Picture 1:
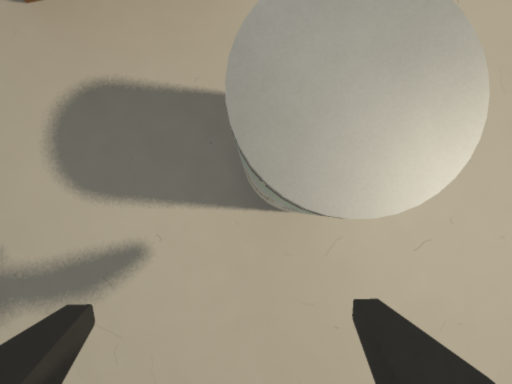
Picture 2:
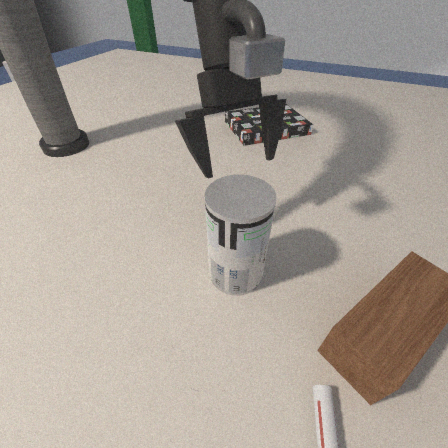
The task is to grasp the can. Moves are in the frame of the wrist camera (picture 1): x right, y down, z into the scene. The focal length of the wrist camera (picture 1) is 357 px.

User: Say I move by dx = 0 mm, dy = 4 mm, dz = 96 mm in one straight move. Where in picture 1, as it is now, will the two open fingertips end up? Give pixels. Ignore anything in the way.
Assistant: (172, 261) and (305, 259)

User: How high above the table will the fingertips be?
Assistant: 10 mm

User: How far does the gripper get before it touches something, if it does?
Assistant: About 91 mm
